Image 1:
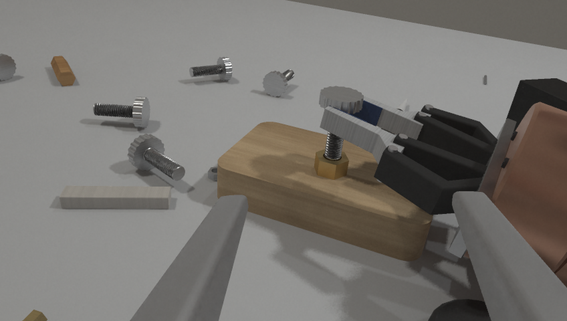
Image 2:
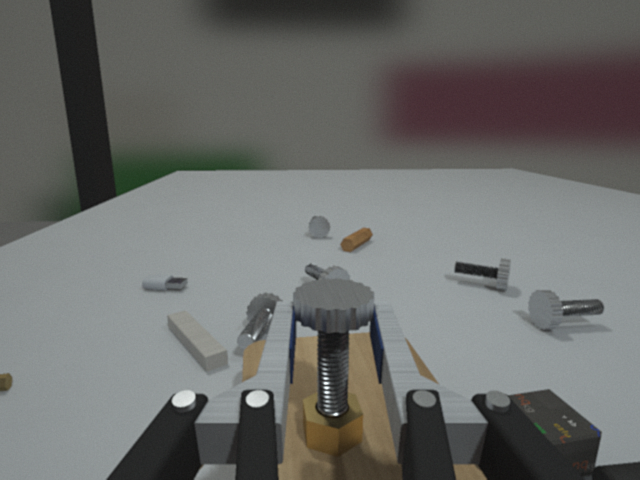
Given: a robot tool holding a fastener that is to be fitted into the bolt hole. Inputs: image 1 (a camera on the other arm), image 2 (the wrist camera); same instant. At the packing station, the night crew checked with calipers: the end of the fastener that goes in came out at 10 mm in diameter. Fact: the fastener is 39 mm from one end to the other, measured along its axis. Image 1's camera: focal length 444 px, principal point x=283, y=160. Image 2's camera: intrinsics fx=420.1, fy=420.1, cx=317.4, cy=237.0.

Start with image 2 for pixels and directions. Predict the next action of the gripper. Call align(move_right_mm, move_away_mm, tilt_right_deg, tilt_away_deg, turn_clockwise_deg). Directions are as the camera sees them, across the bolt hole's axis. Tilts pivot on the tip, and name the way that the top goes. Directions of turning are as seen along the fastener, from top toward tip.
align(-0.1, 0.1, 0, 0, 0)
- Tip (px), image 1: x=332, y=156
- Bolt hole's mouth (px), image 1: x=332, y=156
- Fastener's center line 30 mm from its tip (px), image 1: x=339, y=109
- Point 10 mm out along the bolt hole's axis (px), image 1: x=334, y=141
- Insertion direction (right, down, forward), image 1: [-0.08, 0.86, 0.50]
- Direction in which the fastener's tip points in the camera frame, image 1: [-0.08, 0.86, 0.50]
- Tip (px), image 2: x=332, y=406
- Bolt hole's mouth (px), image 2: x=332, y=406
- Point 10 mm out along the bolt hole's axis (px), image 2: x=332, y=379
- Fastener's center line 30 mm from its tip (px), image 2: x=333, y=320
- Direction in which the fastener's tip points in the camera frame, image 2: [0.00, 0.96, 0.26]
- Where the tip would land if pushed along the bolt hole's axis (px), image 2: x=332, y=406
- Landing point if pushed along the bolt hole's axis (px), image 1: x=332, y=156
